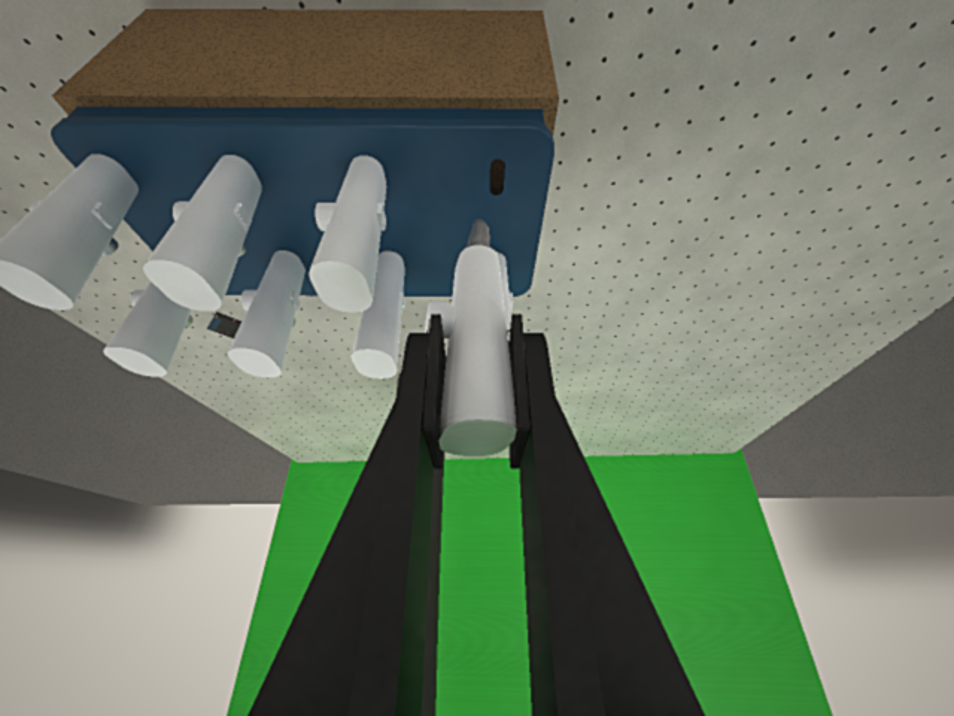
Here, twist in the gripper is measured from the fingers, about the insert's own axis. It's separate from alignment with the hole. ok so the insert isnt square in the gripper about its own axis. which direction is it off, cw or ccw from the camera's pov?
cw

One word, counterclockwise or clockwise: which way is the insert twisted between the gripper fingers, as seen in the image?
clockwise

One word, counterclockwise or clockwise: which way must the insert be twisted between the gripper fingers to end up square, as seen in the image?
counterclockwise

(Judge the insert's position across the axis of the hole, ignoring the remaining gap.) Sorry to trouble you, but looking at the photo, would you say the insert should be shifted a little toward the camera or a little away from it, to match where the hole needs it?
away

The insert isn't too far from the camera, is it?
No, it isn't.

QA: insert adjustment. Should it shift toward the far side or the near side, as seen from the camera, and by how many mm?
Far side, 3.3 mm

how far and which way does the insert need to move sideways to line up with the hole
6.2 mm right

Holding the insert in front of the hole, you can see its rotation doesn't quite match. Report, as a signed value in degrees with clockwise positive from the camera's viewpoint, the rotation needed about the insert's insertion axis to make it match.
-15 degrees

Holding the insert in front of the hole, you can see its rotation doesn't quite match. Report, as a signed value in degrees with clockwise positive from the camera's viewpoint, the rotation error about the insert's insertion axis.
+15 degrees

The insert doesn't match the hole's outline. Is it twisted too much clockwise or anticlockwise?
clockwise
